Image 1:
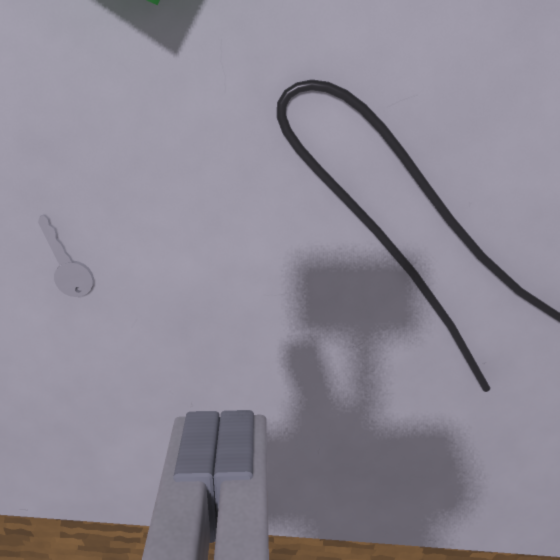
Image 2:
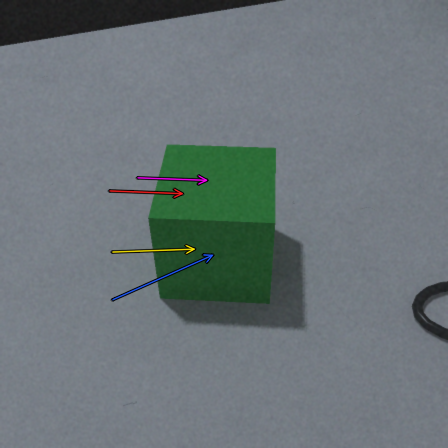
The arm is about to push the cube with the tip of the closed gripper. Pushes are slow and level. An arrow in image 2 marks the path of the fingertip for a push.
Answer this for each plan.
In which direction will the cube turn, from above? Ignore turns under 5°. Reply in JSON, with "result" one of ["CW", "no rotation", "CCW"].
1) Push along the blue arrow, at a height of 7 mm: {"result": "CCW"}
